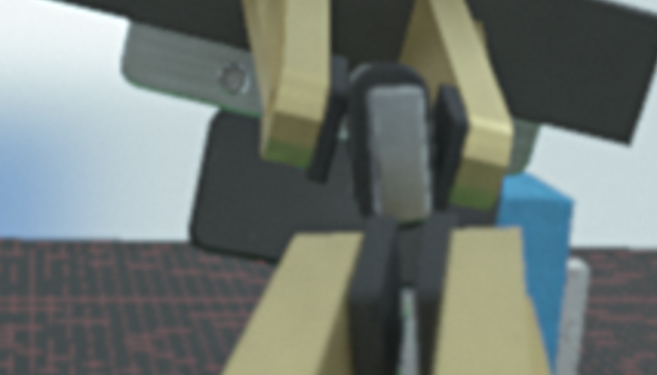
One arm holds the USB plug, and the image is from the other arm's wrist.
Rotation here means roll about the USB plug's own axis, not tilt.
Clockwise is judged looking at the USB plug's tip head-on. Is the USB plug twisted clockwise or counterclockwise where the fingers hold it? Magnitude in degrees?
18 degrees counterclockwise

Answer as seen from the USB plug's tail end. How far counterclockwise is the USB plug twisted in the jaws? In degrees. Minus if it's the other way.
-18

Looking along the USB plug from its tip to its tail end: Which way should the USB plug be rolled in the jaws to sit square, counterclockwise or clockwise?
clockwise

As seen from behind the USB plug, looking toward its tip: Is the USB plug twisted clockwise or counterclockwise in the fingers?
clockwise
